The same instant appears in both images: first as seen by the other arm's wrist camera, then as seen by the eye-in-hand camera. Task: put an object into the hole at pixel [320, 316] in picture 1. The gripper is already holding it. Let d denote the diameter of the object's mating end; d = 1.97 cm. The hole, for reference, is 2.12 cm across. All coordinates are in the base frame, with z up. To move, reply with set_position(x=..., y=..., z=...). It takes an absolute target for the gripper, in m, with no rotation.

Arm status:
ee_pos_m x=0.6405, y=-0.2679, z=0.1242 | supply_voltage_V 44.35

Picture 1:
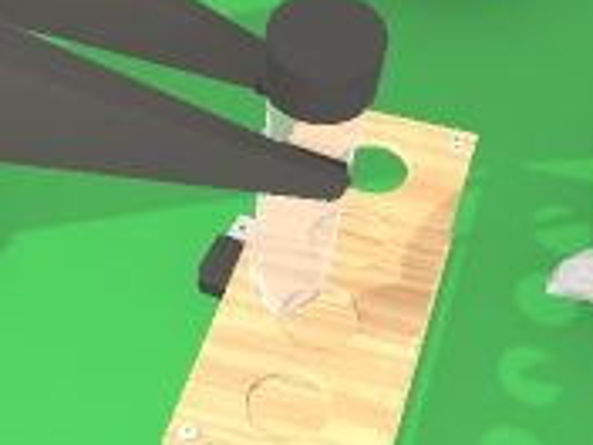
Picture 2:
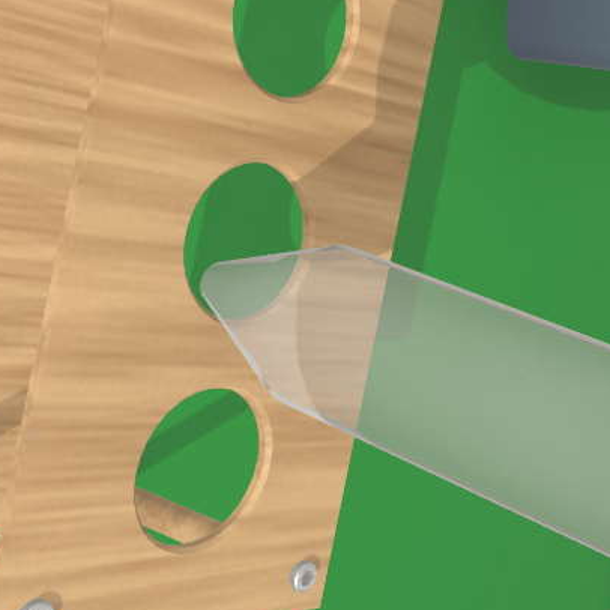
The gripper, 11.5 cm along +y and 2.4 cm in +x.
set_position(x=0.6645, y=-0.1529, z=0.1242)

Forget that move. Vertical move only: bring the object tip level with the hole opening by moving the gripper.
set_position(x=0.6405, y=-0.2679, z=0.1191)
